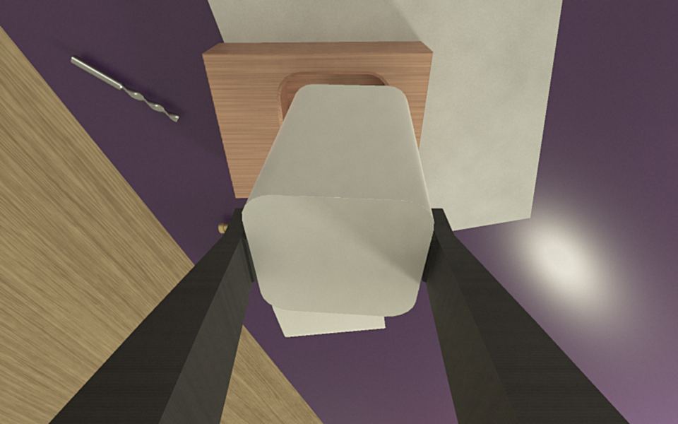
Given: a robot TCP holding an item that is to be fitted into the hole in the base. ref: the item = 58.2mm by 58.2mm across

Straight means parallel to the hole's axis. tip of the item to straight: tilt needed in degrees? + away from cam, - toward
+4°

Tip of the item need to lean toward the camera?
No

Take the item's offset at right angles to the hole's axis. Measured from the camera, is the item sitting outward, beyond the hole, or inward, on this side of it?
Inward

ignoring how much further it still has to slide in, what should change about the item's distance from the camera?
make it farther

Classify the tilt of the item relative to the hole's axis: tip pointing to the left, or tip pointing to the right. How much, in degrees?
4° right
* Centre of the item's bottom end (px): [349, 138]
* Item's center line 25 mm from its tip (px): [346, 163]
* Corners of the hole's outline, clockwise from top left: [277, 75], [390, 74], [382, 173], [288, 174]
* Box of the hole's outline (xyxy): [277, 74, 390, 174]
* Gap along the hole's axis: 28.2 mm
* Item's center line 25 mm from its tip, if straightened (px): [350, 160]
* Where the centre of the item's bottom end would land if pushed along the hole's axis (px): [348, 119]
